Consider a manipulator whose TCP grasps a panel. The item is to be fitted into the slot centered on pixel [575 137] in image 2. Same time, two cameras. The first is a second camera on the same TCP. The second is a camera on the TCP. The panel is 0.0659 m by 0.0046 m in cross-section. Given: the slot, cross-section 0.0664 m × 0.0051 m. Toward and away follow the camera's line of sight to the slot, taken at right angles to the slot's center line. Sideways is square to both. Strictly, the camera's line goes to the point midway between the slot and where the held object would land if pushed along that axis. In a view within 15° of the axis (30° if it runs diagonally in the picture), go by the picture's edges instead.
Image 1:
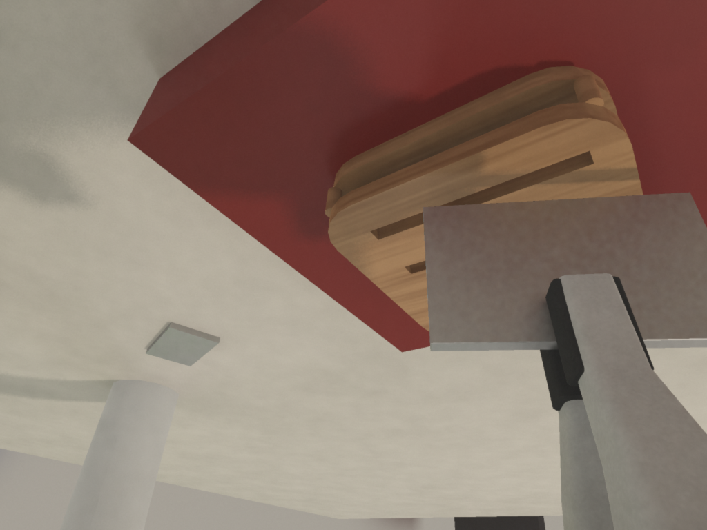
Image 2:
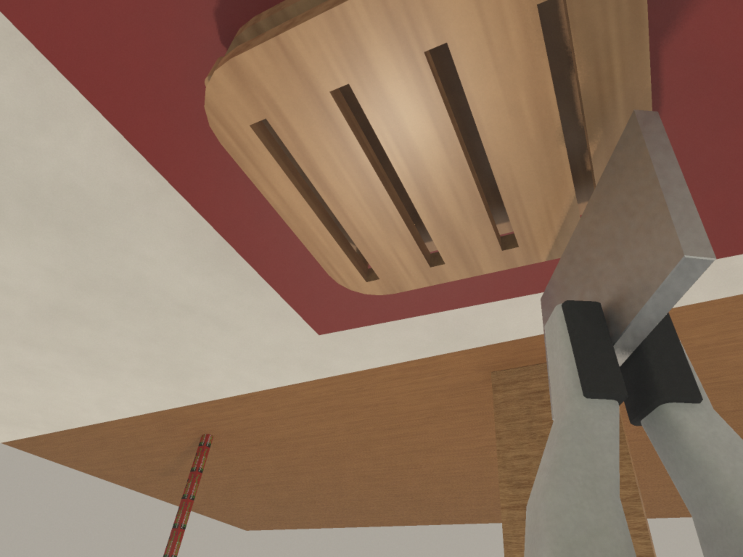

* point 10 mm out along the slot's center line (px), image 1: (472, 227)
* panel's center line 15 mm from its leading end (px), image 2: (595, 269)
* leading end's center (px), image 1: (549, 205)
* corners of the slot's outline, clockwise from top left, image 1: (370, 231), (589, 150), (594, 163), (378, 239)

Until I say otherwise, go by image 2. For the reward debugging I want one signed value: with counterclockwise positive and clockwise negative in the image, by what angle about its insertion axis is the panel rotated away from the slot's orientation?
-26°

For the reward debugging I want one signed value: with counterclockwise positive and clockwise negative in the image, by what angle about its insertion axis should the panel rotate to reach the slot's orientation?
26°
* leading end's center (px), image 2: (586, 224)
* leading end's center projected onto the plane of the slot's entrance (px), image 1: (543, 179)

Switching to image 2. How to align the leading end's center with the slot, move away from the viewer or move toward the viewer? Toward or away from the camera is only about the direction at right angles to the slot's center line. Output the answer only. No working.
toward

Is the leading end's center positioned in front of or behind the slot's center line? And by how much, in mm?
behind, 20.3 mm
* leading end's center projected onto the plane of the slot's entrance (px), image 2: (579, 199)
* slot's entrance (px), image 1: (469, 201)
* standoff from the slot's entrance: 9.5 mm
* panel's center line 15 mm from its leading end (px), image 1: (561, 252)
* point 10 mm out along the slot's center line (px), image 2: (583, 163)
